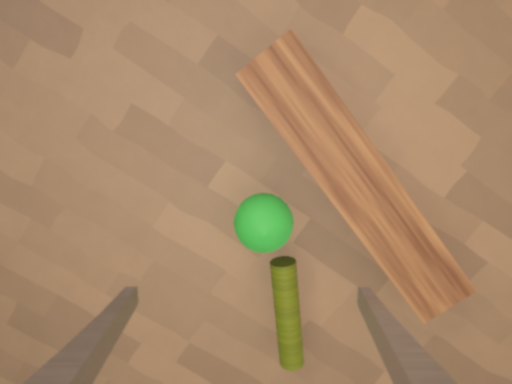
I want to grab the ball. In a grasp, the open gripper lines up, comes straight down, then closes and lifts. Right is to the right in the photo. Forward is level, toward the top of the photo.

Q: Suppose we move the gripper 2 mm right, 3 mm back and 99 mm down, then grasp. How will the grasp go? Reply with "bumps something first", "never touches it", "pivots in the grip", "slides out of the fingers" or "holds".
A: slides out of the fingers
